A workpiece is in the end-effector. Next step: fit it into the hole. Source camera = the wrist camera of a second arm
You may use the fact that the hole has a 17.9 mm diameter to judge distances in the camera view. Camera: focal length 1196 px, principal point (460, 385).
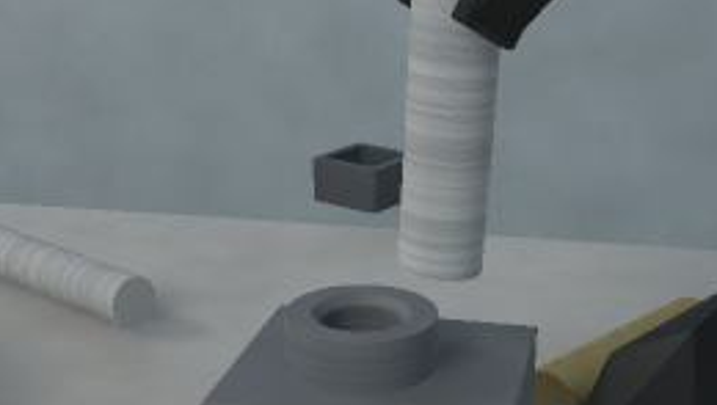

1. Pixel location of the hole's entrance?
(361, 311)

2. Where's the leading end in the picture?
(439, 267)

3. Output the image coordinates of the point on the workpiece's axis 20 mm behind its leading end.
(446, 172)

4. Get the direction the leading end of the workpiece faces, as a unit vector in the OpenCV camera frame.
[-0.07, 0.90, 0.42]

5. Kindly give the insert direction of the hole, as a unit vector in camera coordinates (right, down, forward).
[-0.02, 0.90, 0.43]

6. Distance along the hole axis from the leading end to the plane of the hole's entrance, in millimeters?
14 mm

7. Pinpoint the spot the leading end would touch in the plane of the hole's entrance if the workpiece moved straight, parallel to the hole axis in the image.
(438, 330)

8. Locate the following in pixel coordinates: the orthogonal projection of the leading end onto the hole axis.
(360, 250)

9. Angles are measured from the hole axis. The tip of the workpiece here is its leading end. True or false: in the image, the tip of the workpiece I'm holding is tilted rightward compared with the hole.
False

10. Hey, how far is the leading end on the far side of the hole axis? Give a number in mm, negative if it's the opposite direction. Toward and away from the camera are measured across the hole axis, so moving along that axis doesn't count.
-10

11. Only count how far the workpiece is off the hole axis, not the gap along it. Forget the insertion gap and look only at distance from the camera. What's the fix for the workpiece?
Move it away from the camera.
